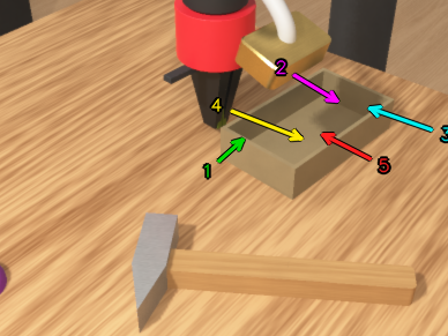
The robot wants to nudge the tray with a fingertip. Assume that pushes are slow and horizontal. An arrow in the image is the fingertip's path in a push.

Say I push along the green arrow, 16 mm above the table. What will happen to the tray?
It slides, and turns clockwise by about 5° (seen from above).
